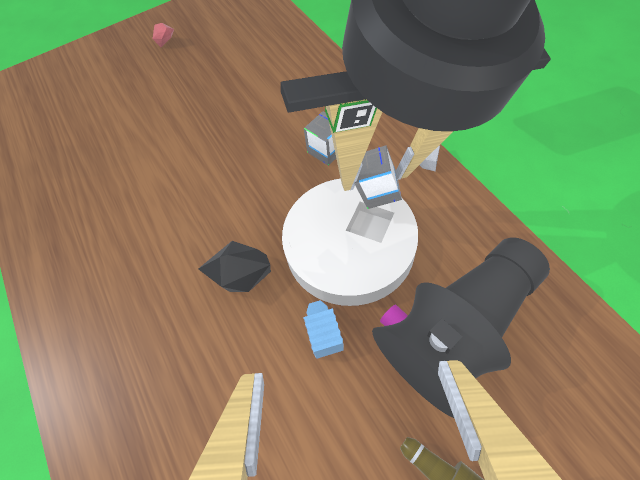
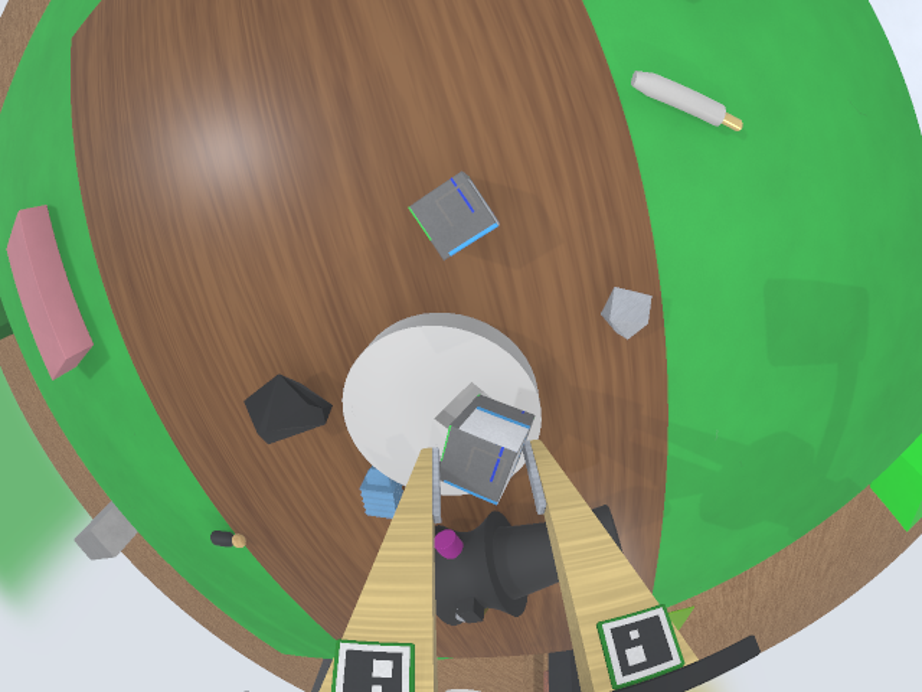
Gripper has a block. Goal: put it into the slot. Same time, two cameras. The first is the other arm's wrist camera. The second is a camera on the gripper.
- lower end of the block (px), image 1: [382, 191]
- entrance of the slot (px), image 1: [370, 221]
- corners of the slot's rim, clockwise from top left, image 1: [359, 201], [394, 212], [381, 243], [345, 230]
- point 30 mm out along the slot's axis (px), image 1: [371, 193]
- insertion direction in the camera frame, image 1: [0.08, 0.49, 0.87]
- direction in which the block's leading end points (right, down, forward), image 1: [0.37, 0.48, 0.79]
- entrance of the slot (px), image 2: [474, 418]
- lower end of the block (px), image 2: [499, 429]
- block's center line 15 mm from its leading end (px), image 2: [485, 449]
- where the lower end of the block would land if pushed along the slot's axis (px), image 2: [499, 403]
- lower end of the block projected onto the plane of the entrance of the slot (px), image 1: [381, 207]

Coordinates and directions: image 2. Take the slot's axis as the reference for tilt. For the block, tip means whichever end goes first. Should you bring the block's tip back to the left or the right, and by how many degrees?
The left, 16°

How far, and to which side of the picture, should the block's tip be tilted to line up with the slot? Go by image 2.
16° to the left

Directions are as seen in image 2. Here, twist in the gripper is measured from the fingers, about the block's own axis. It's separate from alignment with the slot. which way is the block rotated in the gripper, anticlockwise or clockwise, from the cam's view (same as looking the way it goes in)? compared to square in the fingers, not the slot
clockwise

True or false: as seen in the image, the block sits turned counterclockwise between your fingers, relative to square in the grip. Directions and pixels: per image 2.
False

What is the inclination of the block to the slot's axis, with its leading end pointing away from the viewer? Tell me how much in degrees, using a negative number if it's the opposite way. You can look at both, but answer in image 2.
6

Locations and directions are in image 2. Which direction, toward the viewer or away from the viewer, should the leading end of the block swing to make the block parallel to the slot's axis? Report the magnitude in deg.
6° toward

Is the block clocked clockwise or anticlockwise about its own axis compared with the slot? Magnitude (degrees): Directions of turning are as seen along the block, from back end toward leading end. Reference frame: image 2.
28° anticlockwise

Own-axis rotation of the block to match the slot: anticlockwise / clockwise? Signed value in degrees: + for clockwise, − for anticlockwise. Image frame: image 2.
28

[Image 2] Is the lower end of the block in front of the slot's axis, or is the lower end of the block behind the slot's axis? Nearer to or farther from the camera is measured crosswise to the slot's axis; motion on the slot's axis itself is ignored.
in front

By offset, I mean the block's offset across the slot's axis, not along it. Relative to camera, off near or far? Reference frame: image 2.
Near
